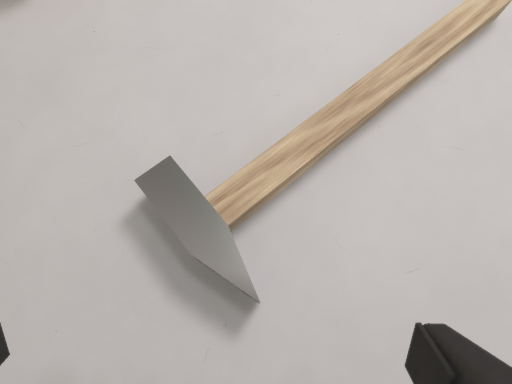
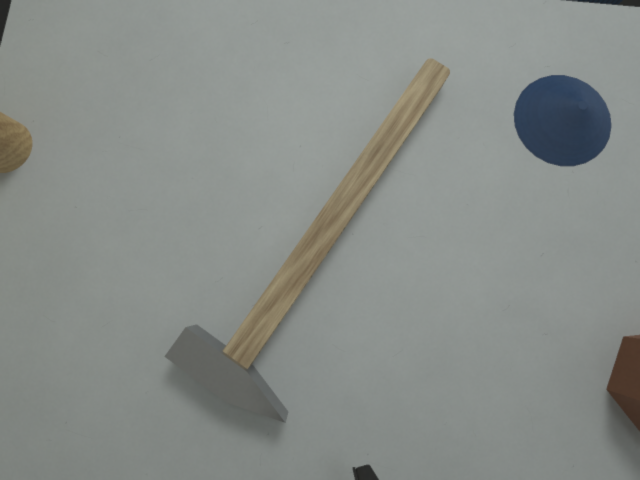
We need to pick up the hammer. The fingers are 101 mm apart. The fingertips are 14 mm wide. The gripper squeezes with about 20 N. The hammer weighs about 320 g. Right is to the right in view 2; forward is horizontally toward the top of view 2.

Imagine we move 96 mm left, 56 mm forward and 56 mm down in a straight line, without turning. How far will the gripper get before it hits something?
All the way
